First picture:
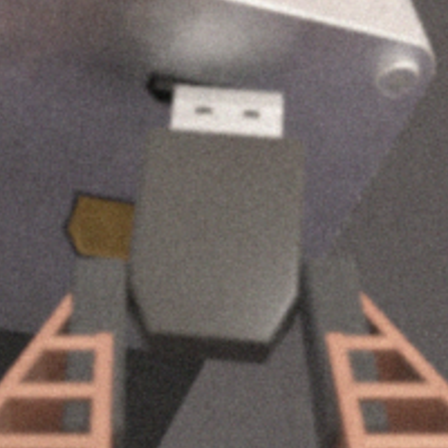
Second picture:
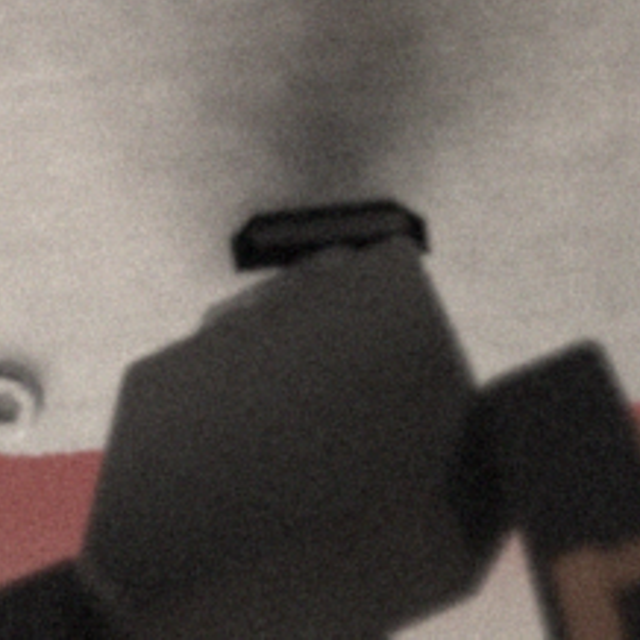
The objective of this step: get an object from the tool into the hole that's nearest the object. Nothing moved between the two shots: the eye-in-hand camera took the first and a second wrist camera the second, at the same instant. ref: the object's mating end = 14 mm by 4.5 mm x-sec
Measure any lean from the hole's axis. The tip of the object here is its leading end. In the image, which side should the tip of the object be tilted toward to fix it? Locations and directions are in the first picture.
Left
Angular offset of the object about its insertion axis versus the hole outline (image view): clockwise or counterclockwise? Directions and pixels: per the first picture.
counterclockwise
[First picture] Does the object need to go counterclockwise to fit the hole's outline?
No
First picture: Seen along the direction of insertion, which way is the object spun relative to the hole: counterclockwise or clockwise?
It's spun counterclockwise.
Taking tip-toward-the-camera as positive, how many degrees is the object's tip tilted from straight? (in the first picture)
7 degrees
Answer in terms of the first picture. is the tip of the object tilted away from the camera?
no
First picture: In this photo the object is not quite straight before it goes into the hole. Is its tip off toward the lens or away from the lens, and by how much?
Toward the lens, 7°
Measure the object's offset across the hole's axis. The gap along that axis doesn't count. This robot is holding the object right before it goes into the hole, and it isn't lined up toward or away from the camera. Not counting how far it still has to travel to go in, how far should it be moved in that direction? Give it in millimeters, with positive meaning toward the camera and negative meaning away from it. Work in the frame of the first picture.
-1 mm
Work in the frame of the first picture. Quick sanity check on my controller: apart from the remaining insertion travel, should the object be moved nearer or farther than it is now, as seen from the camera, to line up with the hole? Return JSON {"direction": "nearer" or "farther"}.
{"direction": "farther"}
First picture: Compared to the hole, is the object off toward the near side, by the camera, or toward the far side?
Toward the near side, 1 mm.
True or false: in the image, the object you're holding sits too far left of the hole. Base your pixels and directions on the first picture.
False
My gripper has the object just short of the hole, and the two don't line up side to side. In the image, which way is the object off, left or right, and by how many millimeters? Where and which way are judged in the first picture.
Right, 4 mm
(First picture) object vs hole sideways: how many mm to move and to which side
4 mm, left
